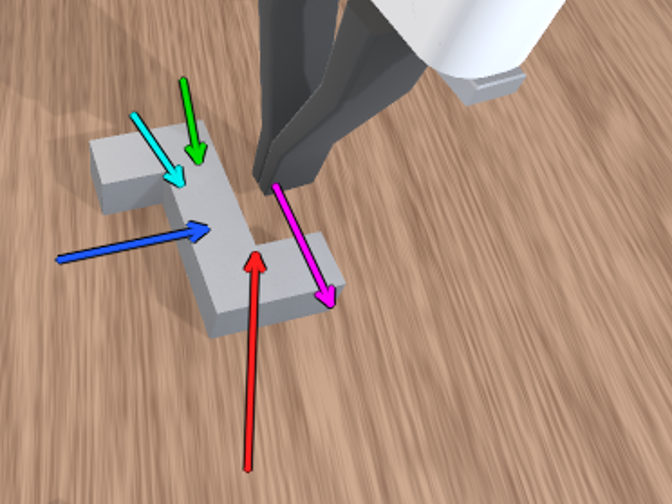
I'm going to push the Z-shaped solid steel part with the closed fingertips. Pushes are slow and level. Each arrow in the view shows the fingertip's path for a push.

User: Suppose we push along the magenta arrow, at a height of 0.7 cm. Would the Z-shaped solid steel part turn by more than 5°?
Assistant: Yes.
